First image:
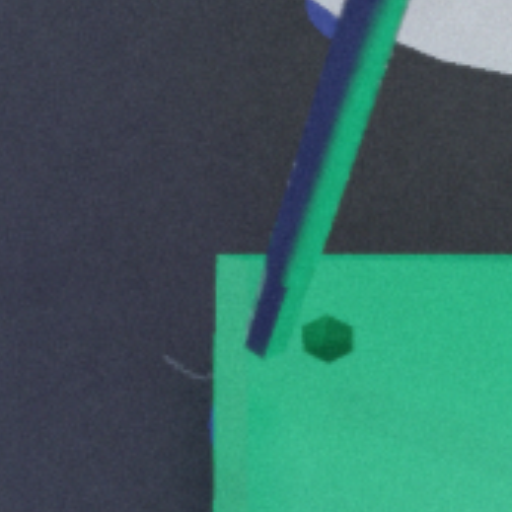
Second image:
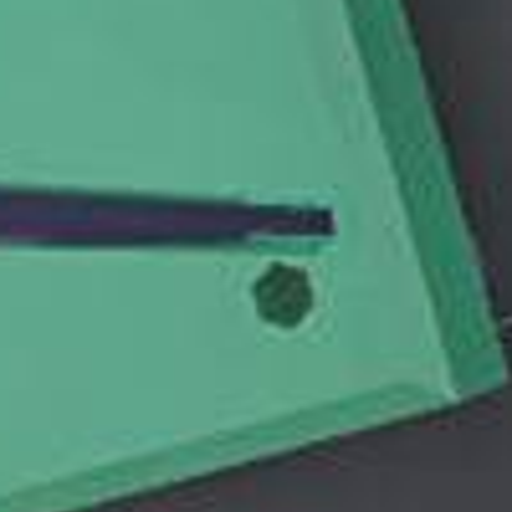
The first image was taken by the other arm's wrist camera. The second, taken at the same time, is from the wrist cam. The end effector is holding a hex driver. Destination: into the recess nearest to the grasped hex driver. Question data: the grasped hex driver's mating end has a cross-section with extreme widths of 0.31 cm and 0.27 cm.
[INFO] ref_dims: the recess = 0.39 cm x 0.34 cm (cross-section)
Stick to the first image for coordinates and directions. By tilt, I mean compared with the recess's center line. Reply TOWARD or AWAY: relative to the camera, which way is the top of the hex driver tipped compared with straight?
TOWARD

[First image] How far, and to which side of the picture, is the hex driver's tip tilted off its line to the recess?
7° to the left

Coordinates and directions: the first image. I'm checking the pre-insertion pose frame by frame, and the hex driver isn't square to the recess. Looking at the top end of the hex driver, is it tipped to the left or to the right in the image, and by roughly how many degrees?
To the right, about 7°

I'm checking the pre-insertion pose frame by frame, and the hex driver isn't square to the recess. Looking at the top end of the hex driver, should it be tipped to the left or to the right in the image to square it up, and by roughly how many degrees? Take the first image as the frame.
To the left, about 7°

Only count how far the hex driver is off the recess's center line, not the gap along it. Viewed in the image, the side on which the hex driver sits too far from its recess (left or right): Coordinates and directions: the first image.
Left

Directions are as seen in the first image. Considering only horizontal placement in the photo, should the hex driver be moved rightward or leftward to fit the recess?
It should be moved rightward.

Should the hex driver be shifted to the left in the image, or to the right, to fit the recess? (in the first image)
It should be shifted to the right.

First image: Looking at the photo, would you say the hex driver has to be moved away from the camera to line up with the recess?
Yes

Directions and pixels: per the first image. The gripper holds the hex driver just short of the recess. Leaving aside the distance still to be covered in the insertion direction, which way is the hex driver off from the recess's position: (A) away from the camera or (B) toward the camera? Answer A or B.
B

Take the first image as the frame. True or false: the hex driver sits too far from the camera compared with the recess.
False
